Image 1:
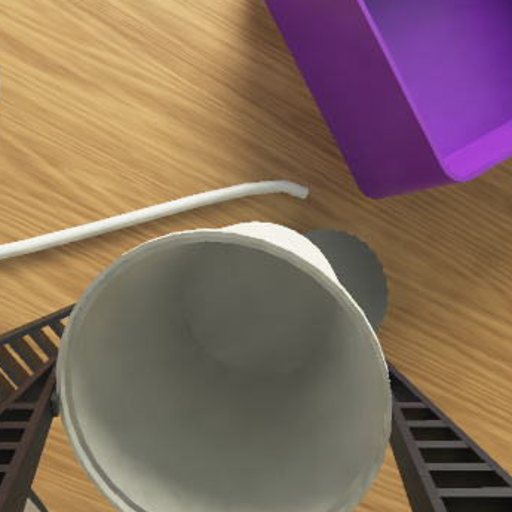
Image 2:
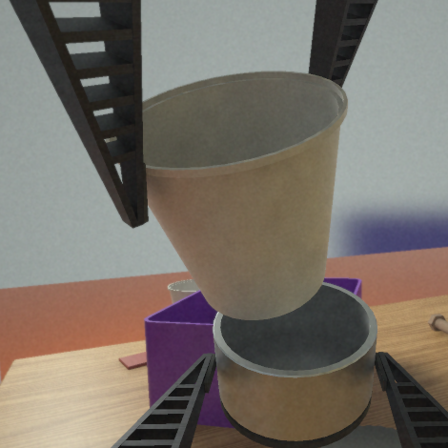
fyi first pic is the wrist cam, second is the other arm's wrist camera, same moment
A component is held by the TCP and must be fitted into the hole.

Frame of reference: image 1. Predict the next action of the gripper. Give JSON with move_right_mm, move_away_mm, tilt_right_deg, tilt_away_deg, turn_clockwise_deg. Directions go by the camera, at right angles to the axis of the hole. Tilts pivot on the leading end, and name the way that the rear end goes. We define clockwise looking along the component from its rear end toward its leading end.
{"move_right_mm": -9.9, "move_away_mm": 16.0, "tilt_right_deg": 15, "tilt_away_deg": 2, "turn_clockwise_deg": 0}
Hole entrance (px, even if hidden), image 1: x=240, y=351
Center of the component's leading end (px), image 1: x=259, y=300
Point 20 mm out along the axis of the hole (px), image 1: x=246, y=376
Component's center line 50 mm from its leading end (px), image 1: x=226, y=374
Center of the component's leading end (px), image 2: x=263, y=272
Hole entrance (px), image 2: x=295, y=319
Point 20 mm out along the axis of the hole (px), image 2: x=294, y=268
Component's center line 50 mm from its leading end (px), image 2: x=235, y=148
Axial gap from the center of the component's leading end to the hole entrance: 10.2 mm
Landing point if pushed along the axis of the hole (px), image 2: x=264, y=296
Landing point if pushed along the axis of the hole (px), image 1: x=255, y=291
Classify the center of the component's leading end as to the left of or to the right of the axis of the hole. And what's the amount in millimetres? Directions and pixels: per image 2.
Left, 10.8 mm
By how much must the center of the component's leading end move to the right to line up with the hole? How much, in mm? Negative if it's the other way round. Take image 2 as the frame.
+10.8
